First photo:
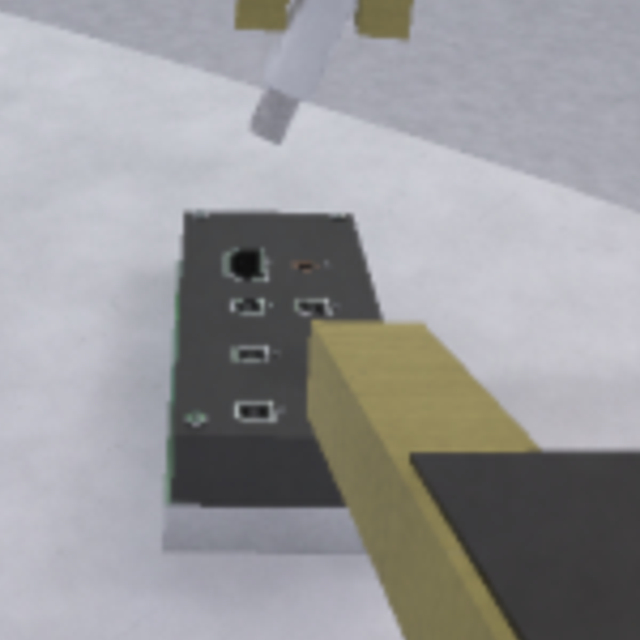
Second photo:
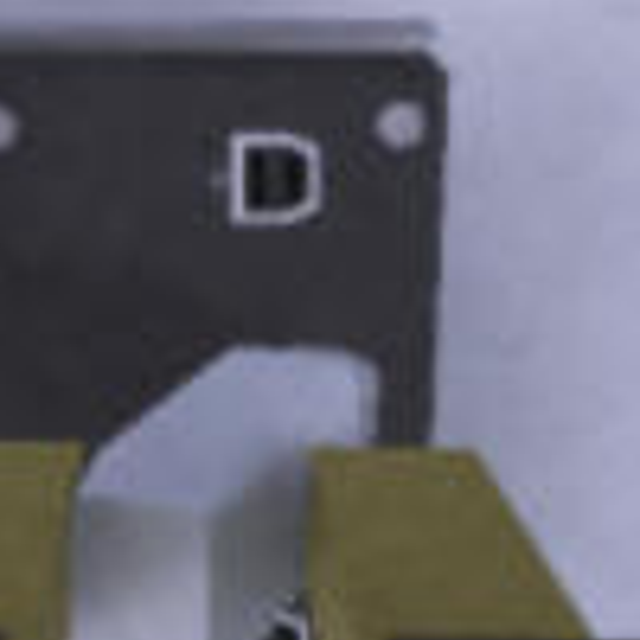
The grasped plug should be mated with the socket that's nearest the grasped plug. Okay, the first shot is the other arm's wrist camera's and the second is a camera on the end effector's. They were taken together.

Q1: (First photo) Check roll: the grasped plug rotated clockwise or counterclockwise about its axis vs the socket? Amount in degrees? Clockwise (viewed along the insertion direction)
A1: 1 degree clockwise
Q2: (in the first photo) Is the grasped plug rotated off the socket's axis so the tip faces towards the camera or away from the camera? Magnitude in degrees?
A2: 1 degree away
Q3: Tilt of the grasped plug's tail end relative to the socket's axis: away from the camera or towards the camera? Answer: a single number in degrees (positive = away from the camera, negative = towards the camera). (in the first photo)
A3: -1
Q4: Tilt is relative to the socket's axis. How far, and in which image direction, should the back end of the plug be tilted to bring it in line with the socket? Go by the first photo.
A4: 22° to the left
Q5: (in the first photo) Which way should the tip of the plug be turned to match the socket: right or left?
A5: Right
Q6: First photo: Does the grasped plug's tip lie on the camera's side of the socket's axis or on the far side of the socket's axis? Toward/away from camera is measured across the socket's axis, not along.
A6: Far side
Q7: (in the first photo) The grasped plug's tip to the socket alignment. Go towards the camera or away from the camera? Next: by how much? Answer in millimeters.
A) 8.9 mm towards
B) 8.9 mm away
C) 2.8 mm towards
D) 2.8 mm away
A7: C
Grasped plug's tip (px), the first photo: (264, 134)
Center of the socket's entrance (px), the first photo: (254, 411)
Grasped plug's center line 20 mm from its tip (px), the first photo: (300, 53)
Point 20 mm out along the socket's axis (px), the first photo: (257, 336)
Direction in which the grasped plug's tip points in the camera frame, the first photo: [-0.36, 0.83, 0.44]
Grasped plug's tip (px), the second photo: (332, 396)
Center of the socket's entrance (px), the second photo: (276, 178)
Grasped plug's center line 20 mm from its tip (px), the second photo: (253, 475)
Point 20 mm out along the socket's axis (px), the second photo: (289, 219)
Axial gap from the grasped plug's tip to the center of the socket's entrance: 68.5 mm
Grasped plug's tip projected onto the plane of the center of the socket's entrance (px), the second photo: (274, 201)
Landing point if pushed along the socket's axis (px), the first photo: (254, 405)
